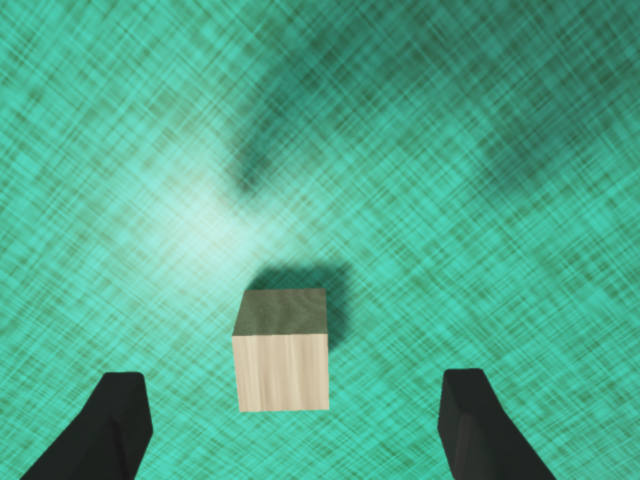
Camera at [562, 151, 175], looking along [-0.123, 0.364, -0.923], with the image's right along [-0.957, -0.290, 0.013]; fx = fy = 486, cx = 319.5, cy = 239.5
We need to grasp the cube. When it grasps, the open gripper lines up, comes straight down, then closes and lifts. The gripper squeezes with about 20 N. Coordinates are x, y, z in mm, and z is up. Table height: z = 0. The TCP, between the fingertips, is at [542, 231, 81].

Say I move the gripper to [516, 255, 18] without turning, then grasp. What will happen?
A finger hits the cube on the way in.

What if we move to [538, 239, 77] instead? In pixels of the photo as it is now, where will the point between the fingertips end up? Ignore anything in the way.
[302, 417]
